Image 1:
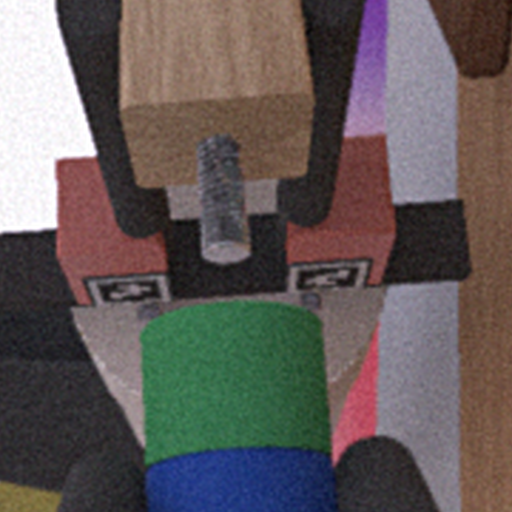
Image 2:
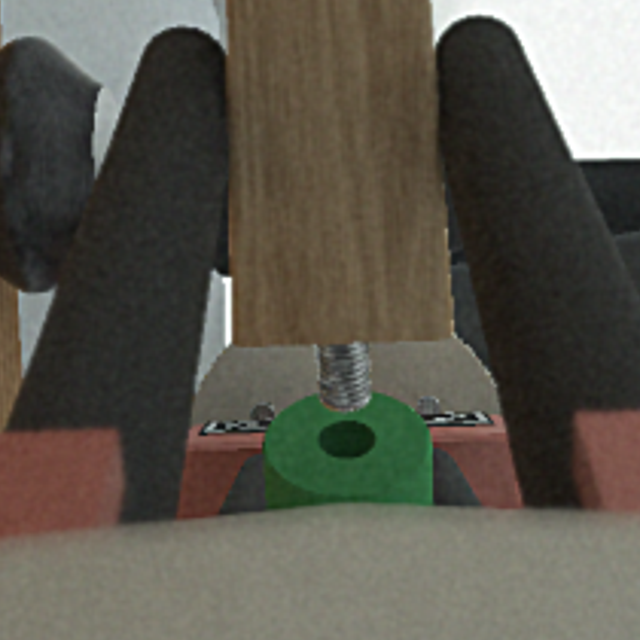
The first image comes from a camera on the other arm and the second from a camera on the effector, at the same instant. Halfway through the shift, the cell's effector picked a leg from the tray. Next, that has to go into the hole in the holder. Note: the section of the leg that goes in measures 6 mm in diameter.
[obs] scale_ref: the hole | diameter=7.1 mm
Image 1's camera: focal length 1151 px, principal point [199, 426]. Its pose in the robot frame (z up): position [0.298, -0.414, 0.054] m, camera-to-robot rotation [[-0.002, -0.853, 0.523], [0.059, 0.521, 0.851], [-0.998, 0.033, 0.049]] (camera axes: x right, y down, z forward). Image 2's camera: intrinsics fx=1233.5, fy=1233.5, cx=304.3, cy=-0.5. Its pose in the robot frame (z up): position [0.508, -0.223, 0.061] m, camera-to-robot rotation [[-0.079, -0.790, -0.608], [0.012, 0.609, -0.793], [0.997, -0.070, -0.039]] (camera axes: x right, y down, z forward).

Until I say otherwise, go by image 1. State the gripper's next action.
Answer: Move the leg 0.008 m toward the camera. Then slide it straight in.

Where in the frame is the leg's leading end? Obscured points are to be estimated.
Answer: [226, 254]

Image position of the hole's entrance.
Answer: [230, 329]

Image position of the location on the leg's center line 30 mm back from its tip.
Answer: [212, 32]

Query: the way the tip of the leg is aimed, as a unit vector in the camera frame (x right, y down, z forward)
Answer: [0.06, 0.97, -0.22]

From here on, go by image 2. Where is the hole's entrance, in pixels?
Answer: [346, 439]

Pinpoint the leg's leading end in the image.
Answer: [344, 396]

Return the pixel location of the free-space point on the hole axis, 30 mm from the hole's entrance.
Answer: [337, 218]

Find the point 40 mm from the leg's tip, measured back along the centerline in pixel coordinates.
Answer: [331, 64]

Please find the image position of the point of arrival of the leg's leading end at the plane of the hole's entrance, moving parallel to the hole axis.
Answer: [348, 484]

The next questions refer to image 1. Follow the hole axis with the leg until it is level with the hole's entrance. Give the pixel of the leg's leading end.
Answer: [232, 348]
